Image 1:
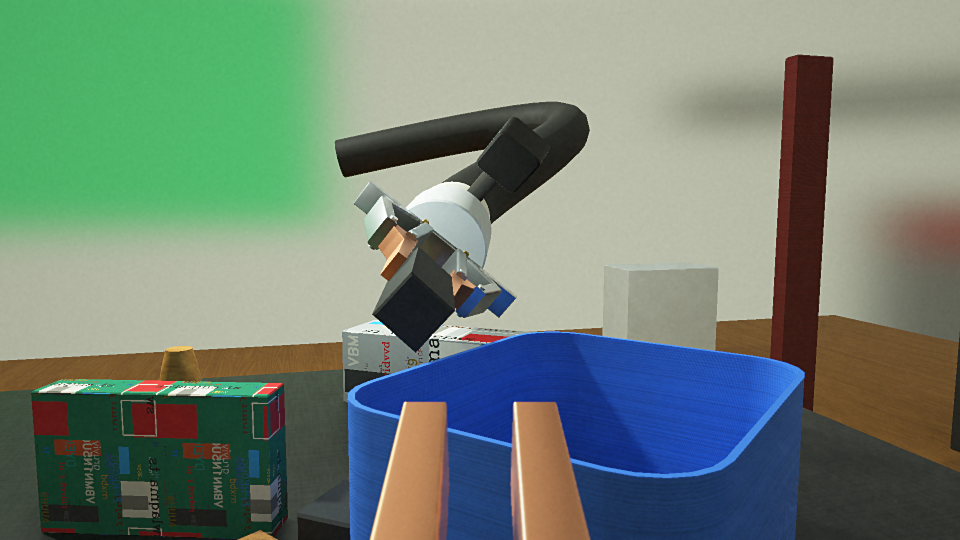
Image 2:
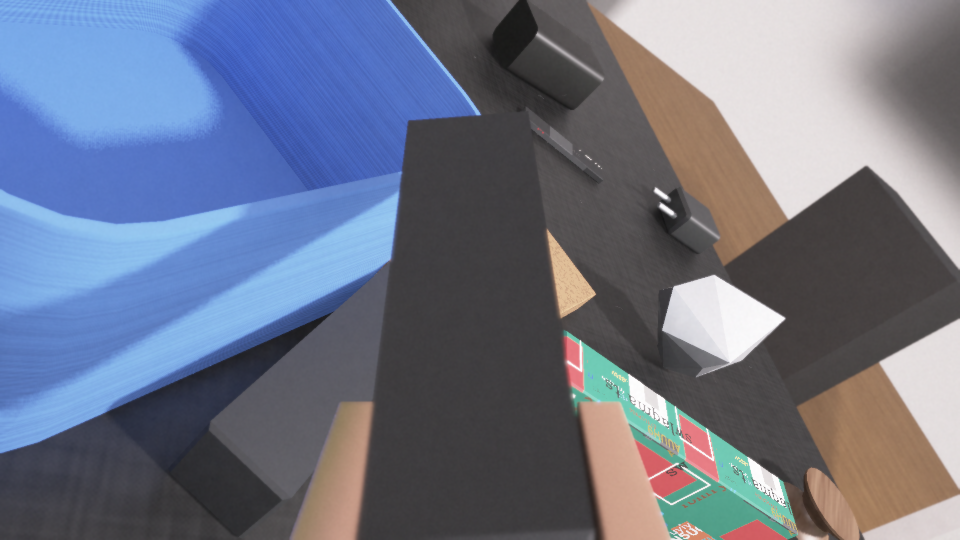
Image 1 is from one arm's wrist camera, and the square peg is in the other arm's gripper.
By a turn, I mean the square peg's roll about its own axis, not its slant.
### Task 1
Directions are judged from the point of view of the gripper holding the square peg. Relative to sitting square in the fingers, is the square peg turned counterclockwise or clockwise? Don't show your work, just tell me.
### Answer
counterclockwise
